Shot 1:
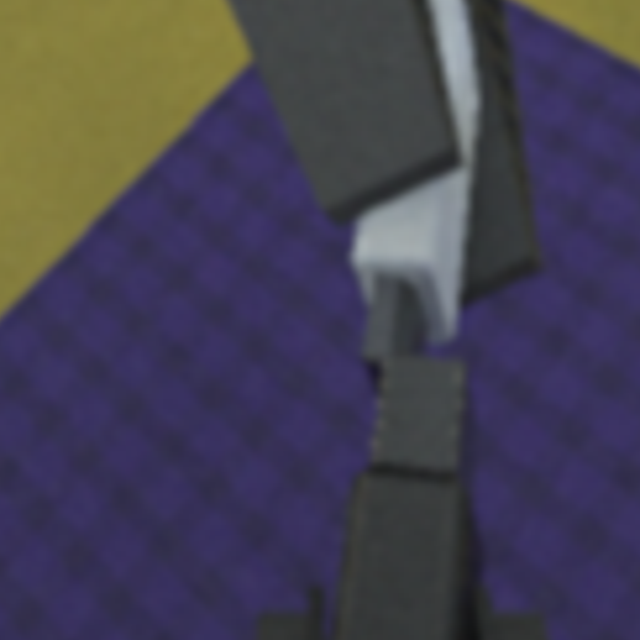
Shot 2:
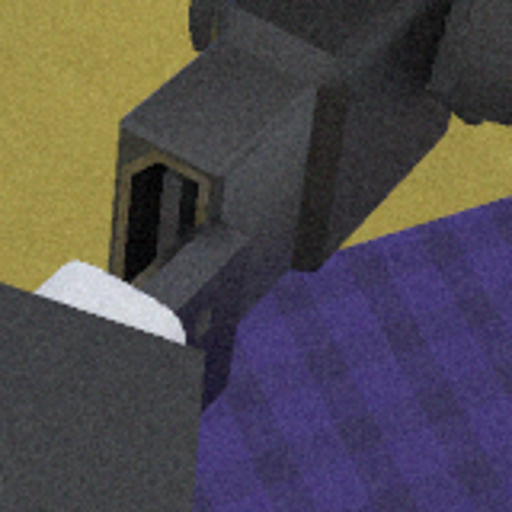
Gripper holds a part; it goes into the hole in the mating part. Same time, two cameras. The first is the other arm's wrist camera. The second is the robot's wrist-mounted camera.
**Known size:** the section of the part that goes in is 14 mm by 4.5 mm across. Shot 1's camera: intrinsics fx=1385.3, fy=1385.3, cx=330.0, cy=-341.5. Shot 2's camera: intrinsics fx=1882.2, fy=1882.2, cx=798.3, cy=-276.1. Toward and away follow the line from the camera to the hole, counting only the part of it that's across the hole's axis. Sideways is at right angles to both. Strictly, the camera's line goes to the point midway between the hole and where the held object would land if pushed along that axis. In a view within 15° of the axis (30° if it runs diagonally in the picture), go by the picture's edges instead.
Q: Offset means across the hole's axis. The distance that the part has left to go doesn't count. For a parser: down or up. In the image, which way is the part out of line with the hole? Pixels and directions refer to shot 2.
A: down

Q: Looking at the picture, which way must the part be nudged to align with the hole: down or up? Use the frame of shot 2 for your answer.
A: Up

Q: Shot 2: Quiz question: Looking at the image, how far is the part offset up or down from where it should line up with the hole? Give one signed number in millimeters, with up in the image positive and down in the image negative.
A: -4.7 mm

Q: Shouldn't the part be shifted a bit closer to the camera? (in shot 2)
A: No

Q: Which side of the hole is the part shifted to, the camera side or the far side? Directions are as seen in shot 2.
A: The camera side, 0.7 mm.
